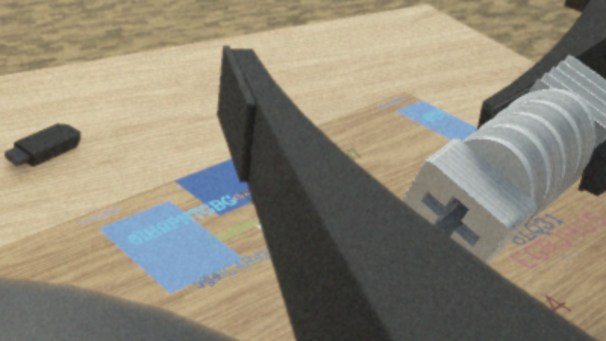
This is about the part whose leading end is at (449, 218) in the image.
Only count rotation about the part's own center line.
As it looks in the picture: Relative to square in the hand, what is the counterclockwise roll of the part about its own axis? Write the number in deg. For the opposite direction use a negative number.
-20
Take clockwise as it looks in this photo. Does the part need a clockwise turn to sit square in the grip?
No
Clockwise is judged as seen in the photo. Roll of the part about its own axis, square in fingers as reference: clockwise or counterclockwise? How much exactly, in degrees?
Clockwise, 20°
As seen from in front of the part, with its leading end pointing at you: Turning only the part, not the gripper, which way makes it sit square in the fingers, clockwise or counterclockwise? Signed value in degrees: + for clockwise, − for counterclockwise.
-20
